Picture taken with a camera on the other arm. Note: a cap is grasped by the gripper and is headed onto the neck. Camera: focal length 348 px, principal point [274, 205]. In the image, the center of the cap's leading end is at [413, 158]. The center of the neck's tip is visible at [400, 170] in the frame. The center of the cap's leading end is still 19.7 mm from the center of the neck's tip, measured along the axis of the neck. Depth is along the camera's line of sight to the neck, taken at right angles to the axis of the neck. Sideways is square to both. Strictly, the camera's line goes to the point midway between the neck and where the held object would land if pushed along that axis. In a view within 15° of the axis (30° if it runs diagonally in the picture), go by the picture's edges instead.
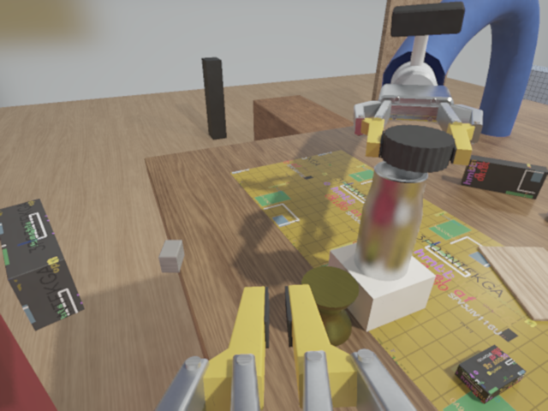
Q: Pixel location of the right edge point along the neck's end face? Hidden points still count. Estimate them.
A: [427, 174]
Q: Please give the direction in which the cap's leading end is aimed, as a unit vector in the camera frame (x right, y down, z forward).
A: [-0.01, 0.85, 0.53]
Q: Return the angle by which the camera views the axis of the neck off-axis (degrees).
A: 66 degrees
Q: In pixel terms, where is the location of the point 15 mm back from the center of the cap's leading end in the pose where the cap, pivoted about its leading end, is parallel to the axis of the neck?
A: [417, 139]
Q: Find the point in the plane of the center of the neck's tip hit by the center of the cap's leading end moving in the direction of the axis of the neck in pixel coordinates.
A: [407, 181]
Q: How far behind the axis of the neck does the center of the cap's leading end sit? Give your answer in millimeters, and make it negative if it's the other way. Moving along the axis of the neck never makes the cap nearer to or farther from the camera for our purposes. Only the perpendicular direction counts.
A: -19.6
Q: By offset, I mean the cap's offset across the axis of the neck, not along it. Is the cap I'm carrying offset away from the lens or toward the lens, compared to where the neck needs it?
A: It's offset toward the lens.
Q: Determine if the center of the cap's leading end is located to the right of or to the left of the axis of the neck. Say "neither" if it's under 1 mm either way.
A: right
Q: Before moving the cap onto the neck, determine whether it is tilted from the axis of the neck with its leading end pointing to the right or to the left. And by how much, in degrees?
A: 0 degrees
